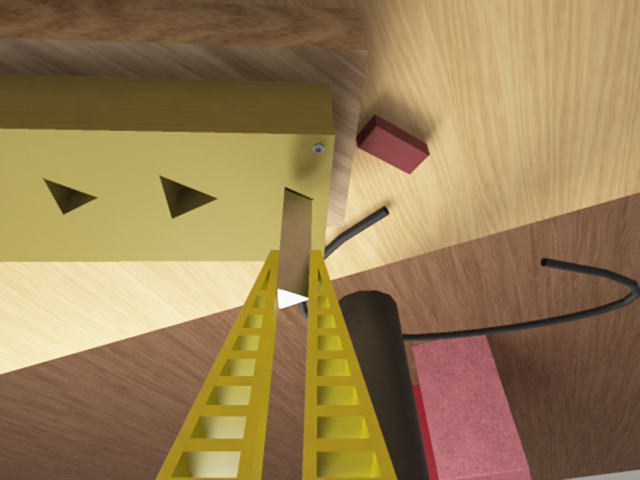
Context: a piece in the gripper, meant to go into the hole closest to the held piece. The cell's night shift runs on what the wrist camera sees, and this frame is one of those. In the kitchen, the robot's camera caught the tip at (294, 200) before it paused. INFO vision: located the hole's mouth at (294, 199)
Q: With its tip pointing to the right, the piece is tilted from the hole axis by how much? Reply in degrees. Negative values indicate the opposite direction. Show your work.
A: Tip at (294, 200)
30 mm back along its center line: (290, 261)
If it were straight, that would be at (294, 261)
The difference has a component of 3.8 px to the left
At about 2.95 px/mm, that's 3.8 / 2.95 = 1.3 mm
Its tail end leans asin(1.3 / 30) = 2° that way, so its tip points to the right
Answer: 2
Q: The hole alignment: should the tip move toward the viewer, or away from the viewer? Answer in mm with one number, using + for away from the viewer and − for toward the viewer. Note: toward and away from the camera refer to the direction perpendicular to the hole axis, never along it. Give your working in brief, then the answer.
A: Tip at (294, 200), hole at (294, 199)
Gap along the axis ≈ 5.7 mm
Pushed straight in, it lands at (294, 190)
Its miss has a component of 8.8 px toward the viewer
Scale that way ≈ 1.85 px/mm
Offset = 8.8 / 1.85 = 4.8 mm
Answer: 4.8
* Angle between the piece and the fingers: 12°
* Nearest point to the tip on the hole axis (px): (294, 209)
